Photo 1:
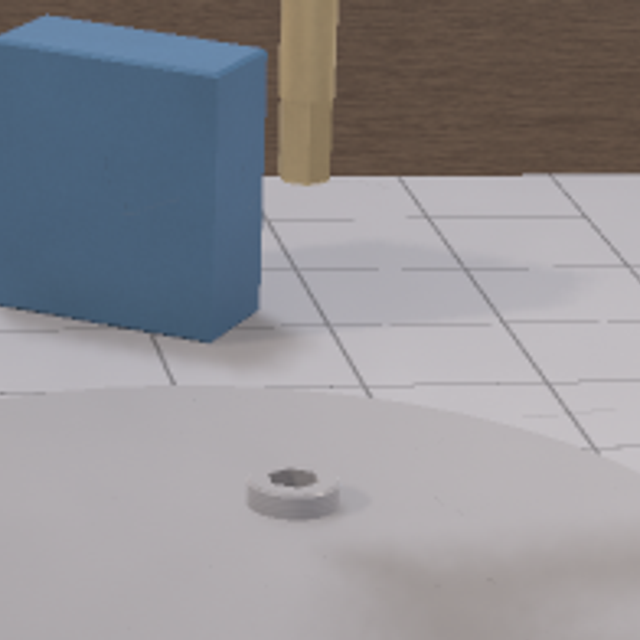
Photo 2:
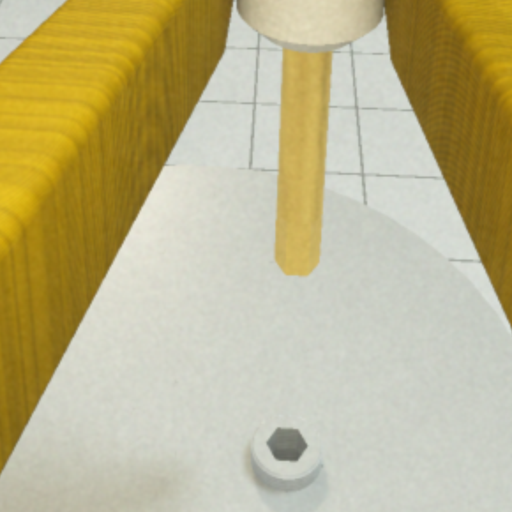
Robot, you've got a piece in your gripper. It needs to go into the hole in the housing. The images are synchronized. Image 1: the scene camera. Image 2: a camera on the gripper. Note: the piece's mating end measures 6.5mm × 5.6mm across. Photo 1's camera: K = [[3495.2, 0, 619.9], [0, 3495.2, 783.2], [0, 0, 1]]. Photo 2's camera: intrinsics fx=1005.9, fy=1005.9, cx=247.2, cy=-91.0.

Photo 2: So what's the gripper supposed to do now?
It's lined up and straight, so guide it straight in.
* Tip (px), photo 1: (303, 179)
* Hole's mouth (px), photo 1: (293, 478)
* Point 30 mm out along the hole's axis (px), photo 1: (301, 241)
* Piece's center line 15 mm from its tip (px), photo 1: (307, 53)
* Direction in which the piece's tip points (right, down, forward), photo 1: [-0.07, 0.90, 0.43]
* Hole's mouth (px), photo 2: (287, 444)
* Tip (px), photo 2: (296, 263)
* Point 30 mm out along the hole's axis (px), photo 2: (294, 302)
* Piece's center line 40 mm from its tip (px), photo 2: (309, 22)
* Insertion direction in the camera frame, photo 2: [-0.02, 0.91, 0.41]
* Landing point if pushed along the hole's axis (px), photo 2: (287, 444)
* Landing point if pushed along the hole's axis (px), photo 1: (293, 478)
